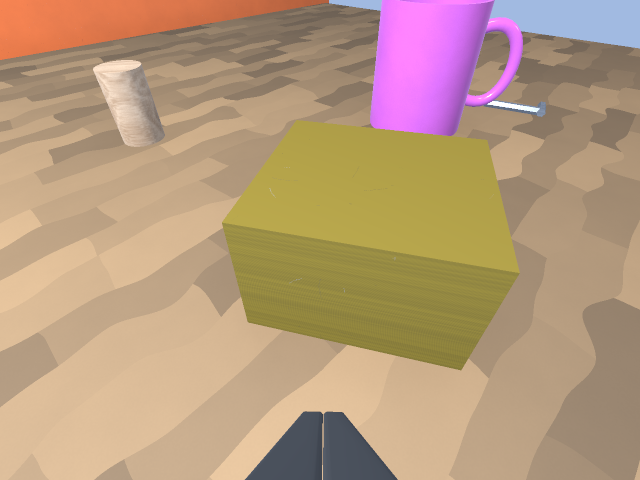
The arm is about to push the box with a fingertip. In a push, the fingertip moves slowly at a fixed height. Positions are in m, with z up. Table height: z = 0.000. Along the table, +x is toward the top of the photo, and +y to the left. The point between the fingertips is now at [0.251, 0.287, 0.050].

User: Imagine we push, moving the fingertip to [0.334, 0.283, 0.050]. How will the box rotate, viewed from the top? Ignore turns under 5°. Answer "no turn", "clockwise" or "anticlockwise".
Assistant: clockwise
